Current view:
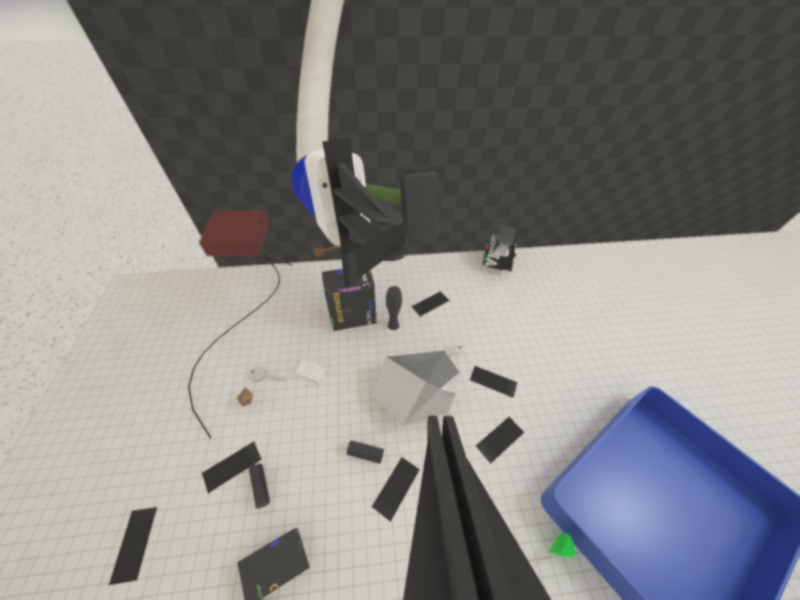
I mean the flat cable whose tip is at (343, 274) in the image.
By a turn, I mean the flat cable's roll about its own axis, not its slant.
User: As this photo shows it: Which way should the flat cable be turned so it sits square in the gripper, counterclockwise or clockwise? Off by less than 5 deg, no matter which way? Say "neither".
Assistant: counterclockwise
